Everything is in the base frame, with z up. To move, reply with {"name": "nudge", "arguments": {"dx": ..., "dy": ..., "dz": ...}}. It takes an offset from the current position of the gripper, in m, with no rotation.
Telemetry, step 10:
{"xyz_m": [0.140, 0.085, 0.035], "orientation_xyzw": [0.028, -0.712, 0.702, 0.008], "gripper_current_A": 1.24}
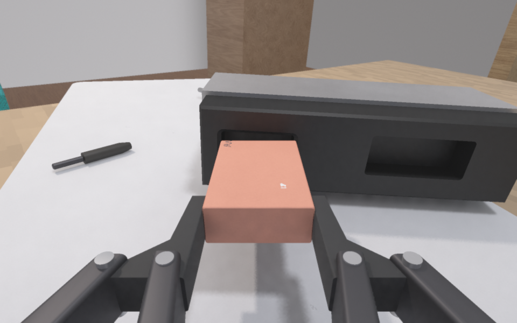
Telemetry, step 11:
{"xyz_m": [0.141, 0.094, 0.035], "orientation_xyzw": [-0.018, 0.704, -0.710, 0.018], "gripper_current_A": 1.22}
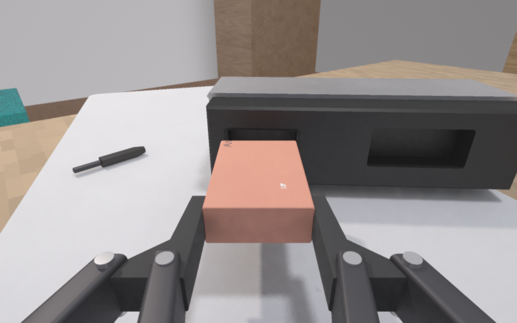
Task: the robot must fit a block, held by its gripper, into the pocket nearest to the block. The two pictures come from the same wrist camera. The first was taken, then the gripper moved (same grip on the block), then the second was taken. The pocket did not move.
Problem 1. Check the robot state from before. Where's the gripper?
[0.141, 0.094, 0.035]

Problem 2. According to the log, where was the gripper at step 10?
[0.140, 0.085, 0.035]

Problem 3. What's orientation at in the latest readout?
[-0.018, 0.704, -0.710, 0.018]
